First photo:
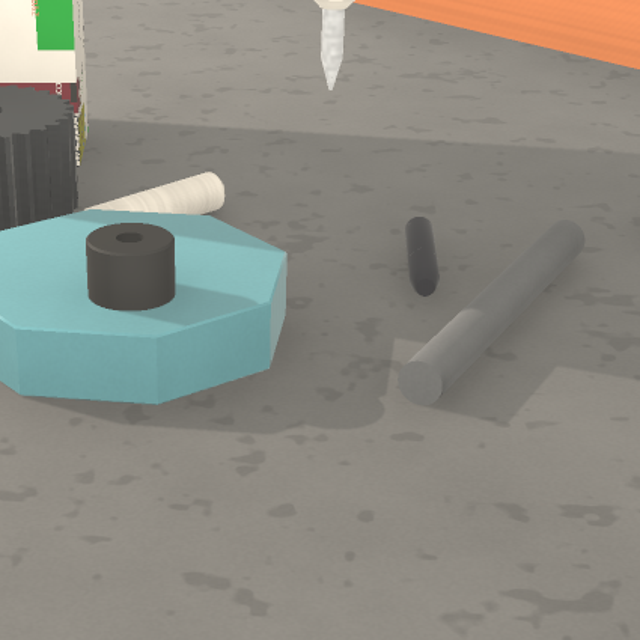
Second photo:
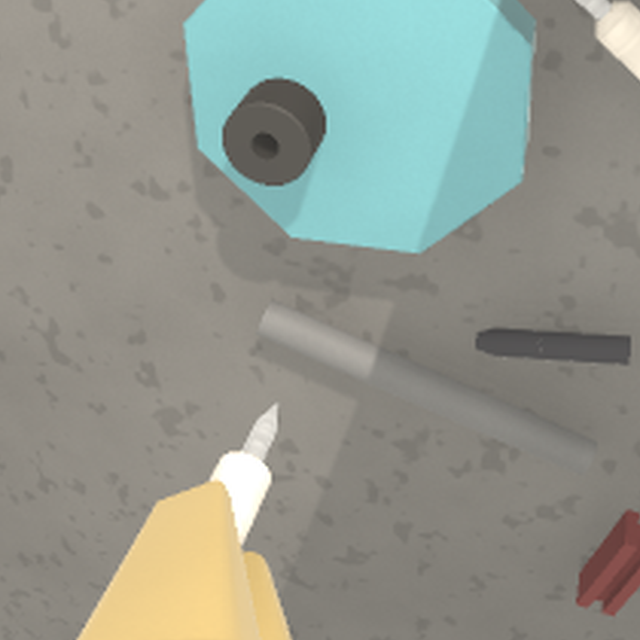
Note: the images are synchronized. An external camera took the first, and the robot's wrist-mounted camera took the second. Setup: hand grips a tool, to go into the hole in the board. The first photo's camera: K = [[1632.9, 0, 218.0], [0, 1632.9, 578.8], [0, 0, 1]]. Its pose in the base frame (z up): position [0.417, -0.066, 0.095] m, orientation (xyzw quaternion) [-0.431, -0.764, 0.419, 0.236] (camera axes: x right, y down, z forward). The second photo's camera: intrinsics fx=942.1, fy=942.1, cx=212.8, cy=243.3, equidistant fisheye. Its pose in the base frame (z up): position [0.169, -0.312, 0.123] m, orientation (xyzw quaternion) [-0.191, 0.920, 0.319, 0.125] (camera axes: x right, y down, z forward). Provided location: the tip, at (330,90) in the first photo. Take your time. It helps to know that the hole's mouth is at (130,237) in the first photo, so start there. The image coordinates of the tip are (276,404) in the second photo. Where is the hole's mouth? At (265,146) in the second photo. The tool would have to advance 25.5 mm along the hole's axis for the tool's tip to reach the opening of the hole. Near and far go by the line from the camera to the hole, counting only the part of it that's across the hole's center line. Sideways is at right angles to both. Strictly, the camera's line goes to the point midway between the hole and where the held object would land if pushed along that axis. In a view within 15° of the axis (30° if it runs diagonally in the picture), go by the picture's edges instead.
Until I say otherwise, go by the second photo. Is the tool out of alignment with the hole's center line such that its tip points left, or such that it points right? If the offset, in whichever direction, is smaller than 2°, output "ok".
ok

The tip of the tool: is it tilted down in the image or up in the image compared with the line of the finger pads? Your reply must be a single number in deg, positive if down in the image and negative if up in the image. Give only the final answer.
-7

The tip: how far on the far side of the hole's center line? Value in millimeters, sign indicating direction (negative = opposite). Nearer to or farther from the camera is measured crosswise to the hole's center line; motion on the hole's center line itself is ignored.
27

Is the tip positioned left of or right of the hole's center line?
Right

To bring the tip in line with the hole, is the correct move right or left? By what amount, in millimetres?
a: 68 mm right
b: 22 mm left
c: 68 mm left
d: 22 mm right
b
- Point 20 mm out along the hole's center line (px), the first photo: (126,127)
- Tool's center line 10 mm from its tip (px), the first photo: (332,30)
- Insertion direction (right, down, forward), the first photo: [0.00, 0.84, 0.54]
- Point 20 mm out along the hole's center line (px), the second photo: (224,205)
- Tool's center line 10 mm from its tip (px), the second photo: (257,445)
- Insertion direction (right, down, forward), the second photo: [0.35, -0.54, 0.77]
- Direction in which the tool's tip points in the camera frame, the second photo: [0.36, -0.54, 0.76]
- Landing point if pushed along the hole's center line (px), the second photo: (318,313)
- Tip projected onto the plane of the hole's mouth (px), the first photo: (325,231)
